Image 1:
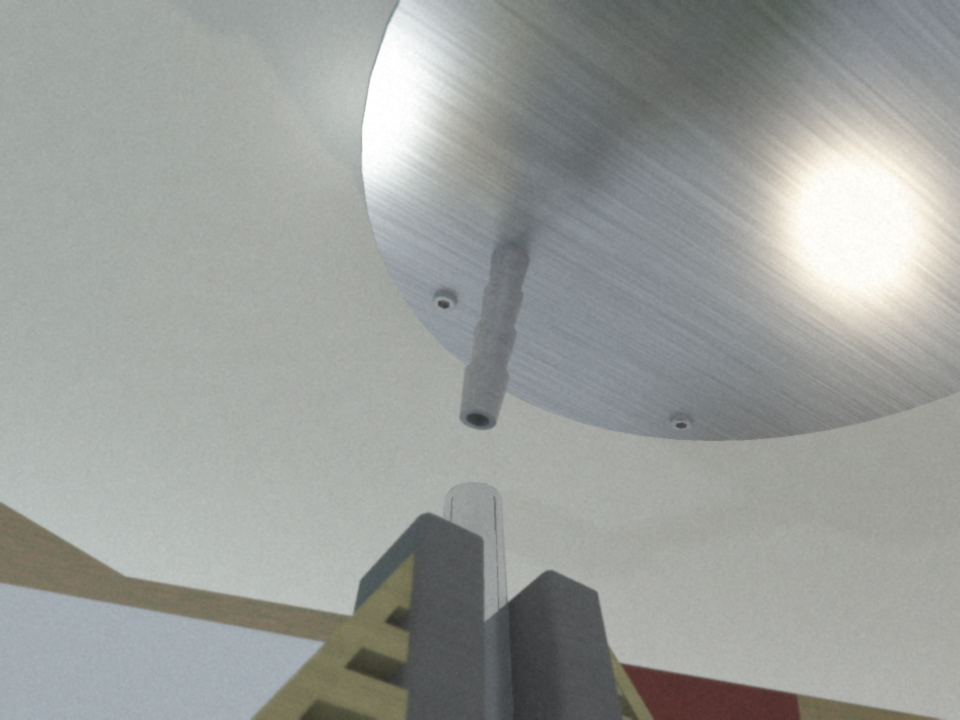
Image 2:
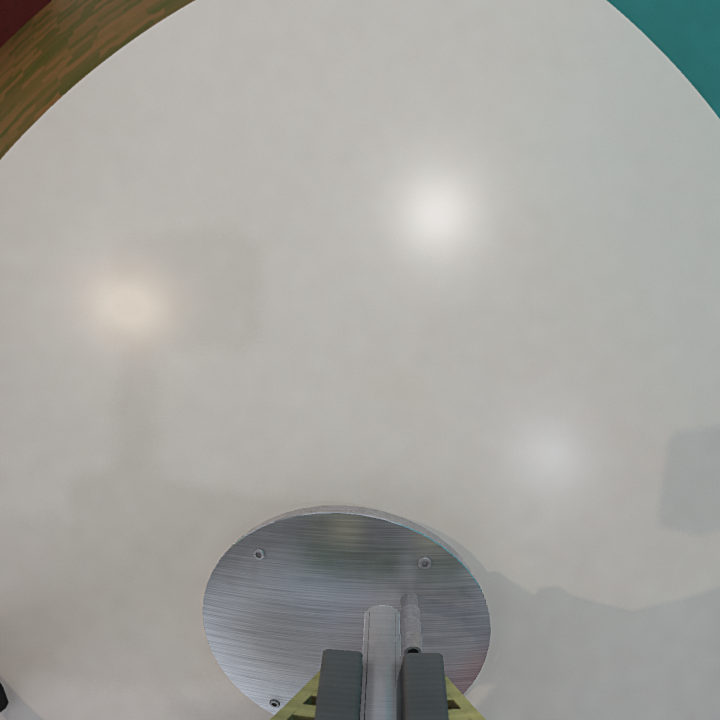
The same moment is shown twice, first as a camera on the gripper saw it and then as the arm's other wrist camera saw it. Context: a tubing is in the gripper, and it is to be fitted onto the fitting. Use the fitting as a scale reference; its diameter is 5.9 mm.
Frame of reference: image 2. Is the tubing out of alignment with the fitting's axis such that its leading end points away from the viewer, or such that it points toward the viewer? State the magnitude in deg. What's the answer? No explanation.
toward, 22 degrees
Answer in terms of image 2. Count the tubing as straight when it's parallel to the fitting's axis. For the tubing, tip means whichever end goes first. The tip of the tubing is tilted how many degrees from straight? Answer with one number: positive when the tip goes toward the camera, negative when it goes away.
+22°
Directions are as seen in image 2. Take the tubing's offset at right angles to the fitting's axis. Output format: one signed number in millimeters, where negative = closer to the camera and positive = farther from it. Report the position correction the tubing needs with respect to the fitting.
15.2
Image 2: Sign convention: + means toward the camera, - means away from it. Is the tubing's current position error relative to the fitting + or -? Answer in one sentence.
The error is +.
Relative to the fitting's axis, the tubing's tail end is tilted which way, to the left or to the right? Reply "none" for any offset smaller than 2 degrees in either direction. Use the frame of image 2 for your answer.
none
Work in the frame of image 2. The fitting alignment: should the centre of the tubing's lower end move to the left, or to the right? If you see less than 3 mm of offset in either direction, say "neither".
right
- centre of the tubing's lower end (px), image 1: (473, 501)
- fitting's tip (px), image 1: (477, 419)
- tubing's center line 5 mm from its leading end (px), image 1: (473, 529)
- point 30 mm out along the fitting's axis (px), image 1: (420, 702)
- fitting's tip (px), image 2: (412, 652)
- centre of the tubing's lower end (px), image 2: (382, 614)
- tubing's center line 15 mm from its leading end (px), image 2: (381, 666)
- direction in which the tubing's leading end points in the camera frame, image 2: [0.04, -0.32, 0.95]
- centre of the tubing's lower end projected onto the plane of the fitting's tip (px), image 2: (382, 607)
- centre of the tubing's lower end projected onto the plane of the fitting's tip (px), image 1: (477, 481)
